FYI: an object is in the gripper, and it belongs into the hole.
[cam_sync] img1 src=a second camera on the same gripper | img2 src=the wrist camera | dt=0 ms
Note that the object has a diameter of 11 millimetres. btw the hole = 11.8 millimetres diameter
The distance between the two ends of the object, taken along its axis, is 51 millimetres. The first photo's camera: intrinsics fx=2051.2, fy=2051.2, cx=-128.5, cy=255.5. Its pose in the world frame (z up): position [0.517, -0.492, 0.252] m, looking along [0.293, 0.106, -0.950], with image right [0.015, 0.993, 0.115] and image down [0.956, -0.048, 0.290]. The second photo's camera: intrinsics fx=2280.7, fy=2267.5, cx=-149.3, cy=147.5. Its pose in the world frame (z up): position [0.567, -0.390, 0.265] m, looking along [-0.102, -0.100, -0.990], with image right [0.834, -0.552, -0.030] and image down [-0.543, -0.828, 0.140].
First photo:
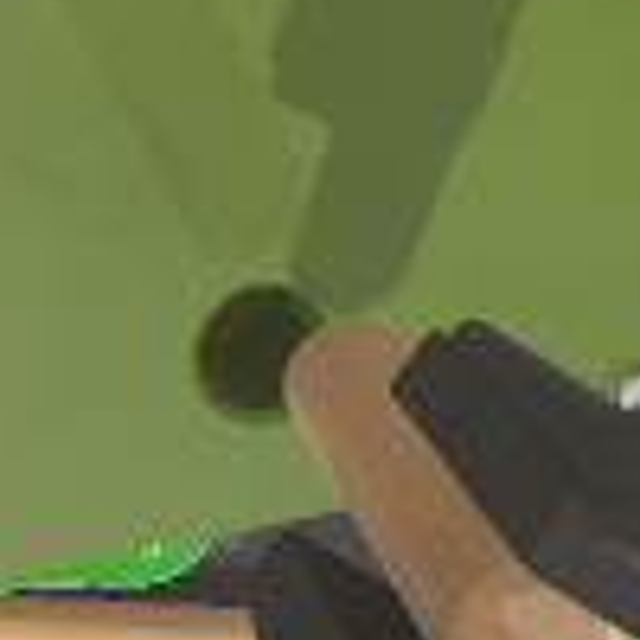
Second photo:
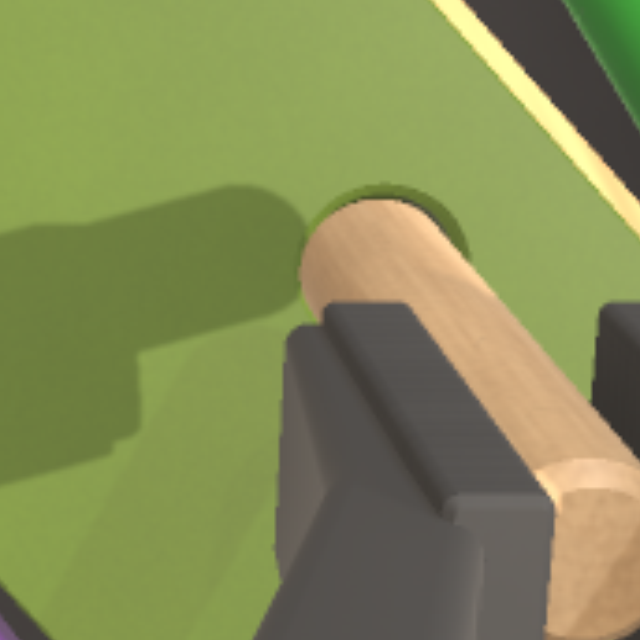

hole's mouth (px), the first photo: (267, 352)
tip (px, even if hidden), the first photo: (348, 378)
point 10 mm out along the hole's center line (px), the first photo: (303, 392)
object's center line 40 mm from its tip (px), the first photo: (489, 574)
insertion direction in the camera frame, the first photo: [-0.12, -0.29, 0.95]
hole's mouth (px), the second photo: (382, 269)
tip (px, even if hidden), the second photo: (371, 265)
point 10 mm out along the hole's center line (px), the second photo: (409, 295)
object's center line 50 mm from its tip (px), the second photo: (579, 552)
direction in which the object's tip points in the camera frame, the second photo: [0.00, -0.26, 0.97]
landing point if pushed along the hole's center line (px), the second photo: (345, 240)
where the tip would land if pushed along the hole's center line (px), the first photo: (308, 336)

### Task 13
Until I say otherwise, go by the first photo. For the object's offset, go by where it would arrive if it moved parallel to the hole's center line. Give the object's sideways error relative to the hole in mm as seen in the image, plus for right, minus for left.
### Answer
+4 mm

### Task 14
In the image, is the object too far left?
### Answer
No

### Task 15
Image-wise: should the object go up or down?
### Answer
Down

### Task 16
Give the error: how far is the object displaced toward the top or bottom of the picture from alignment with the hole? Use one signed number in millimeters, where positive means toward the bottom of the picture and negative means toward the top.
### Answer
-1 mm

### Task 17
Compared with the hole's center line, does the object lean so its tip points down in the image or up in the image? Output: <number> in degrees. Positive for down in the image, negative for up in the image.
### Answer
2

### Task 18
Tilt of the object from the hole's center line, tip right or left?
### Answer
right

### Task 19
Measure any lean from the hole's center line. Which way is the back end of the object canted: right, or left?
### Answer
It's canted left.
